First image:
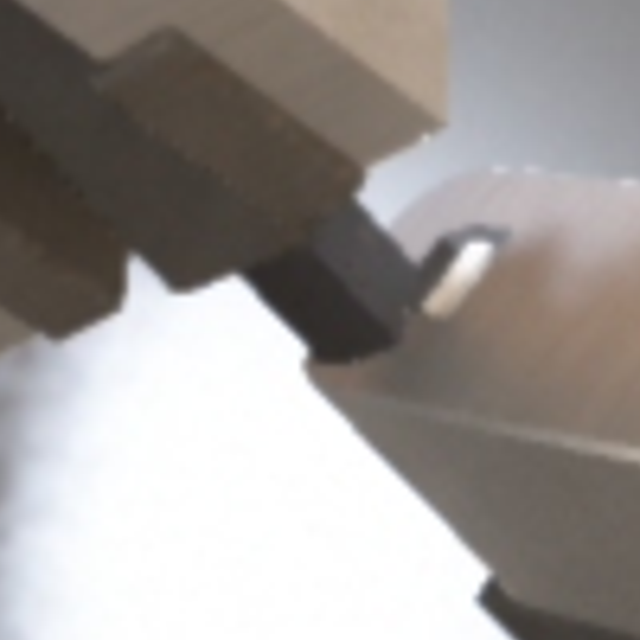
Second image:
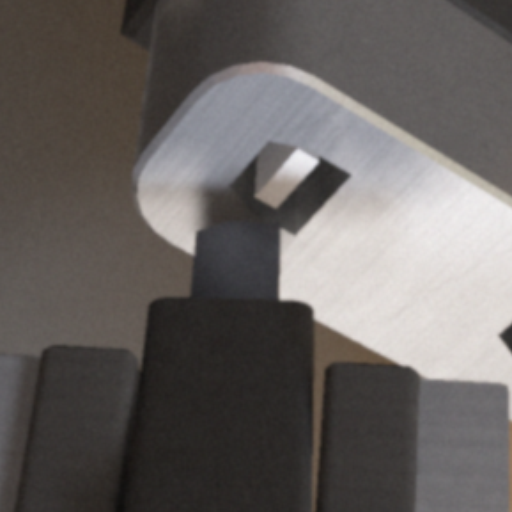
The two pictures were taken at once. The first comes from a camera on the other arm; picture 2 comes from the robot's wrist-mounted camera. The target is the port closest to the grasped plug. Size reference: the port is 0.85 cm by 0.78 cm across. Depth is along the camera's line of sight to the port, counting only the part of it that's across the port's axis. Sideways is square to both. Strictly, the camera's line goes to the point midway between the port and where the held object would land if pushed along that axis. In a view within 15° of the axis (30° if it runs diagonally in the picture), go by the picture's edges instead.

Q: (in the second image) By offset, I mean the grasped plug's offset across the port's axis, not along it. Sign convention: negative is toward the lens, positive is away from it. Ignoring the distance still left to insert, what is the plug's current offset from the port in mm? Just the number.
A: 6.2
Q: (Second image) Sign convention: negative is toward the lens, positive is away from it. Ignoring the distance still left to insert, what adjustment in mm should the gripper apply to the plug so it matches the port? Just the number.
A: -6.2
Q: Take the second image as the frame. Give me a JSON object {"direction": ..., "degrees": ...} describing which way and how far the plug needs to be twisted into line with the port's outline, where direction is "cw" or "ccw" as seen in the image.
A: {"direction": "cw", "degrees": 34}
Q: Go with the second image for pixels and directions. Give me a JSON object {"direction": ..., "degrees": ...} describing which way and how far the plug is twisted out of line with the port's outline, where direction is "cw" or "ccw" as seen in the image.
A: {"direction": "ccw", "degrees": 34}
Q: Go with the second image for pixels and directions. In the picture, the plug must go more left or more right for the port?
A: More right
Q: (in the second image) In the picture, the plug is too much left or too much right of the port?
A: Too much left
